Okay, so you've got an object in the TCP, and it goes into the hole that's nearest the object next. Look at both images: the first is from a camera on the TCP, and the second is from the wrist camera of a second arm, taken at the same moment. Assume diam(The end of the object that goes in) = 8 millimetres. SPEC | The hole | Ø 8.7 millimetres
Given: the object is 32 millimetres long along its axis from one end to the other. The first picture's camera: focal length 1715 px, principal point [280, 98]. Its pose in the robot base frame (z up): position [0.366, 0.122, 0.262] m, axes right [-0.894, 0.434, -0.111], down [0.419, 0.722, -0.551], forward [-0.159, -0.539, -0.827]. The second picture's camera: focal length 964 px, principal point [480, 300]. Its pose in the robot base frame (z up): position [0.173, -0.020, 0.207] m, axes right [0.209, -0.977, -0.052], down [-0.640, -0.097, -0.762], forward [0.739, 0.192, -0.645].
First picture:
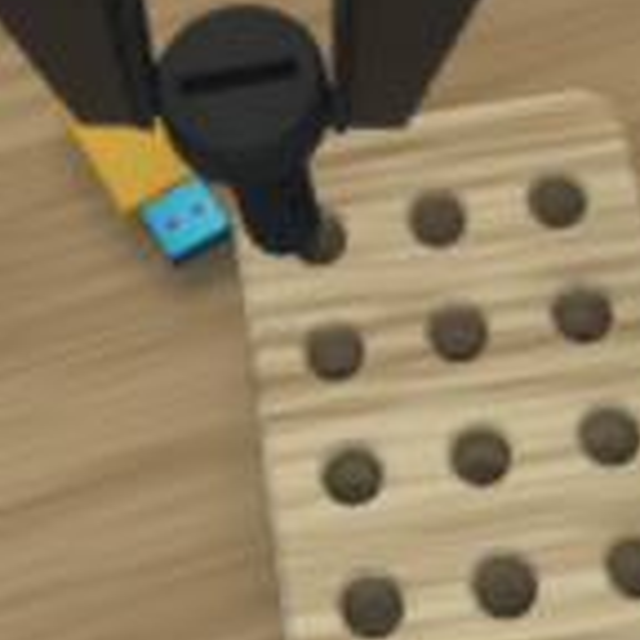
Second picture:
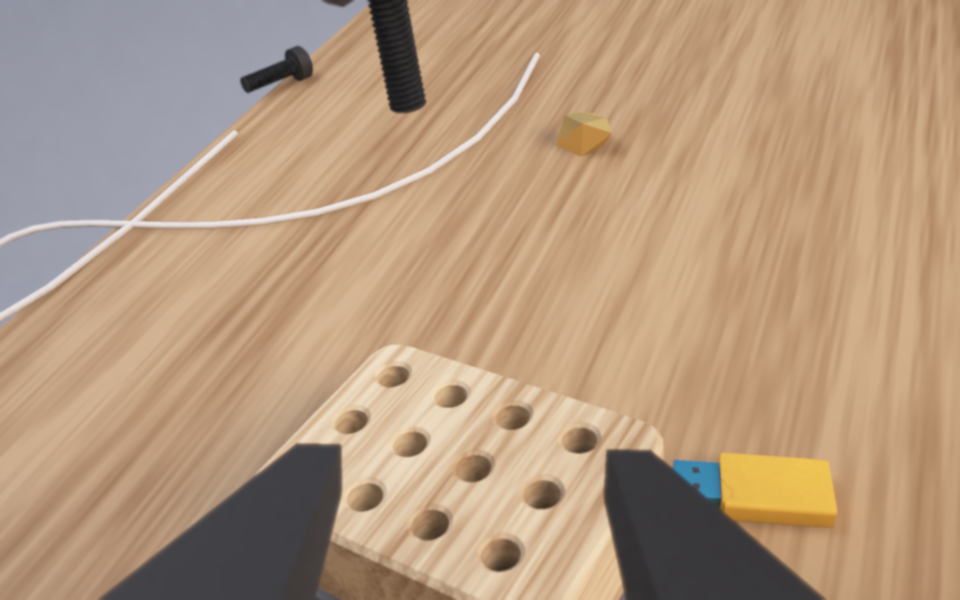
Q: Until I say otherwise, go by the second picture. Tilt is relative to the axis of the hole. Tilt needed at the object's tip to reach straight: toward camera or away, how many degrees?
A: Away, 2°

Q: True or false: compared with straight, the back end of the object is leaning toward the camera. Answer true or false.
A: false

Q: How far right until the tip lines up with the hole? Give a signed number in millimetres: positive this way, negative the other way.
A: -3.0

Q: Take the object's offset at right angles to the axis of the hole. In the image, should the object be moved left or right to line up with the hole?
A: Left

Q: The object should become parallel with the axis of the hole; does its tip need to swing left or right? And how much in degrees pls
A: 0°
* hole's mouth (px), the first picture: [352, 474]
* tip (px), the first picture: [283, 222]
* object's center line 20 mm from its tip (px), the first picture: [256, 138]
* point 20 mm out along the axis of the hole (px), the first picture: [343, 431]
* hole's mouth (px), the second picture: [450, 393]
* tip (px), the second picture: [408, 105]
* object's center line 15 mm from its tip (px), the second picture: [394, 35]
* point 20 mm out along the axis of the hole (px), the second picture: [438, 334]
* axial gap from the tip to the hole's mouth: 81.2 mm
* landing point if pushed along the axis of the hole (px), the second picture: [462, 392]
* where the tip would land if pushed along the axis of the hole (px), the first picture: [339, 458]

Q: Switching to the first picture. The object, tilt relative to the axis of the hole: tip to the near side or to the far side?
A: far side

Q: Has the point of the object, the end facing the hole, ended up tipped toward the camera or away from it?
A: Away from it
